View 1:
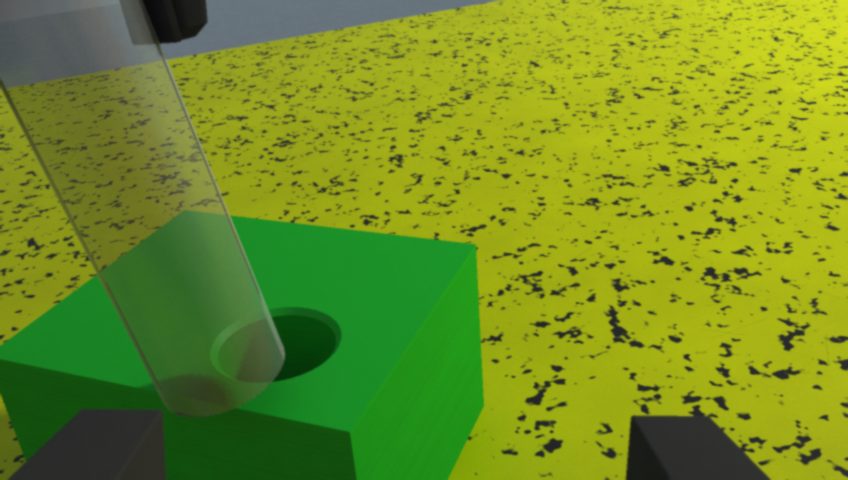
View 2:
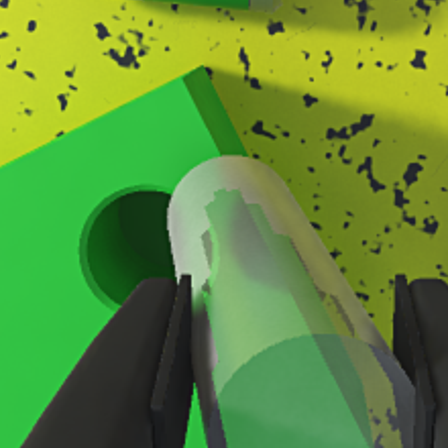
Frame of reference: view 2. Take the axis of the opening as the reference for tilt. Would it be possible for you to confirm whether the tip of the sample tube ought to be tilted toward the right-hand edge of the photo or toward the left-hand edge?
It ought to be tilted toward the right-hand edge.
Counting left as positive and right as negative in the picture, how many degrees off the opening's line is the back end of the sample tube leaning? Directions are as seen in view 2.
-9°
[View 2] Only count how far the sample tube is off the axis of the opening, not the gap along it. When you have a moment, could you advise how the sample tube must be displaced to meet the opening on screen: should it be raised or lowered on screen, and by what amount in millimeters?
Lowered, 8.6 mm
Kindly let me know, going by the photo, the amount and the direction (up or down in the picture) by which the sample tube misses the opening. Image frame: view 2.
Up, 8.6 mm
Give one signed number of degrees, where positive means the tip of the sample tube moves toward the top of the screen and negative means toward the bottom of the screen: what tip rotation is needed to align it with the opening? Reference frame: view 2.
-4
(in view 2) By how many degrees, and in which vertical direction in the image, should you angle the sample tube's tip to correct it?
4° down
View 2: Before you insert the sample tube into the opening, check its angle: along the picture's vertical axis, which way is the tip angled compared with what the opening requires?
Up
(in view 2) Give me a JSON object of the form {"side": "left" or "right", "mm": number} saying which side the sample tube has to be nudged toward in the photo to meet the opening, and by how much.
{"side": "left", "mm": 17.1}
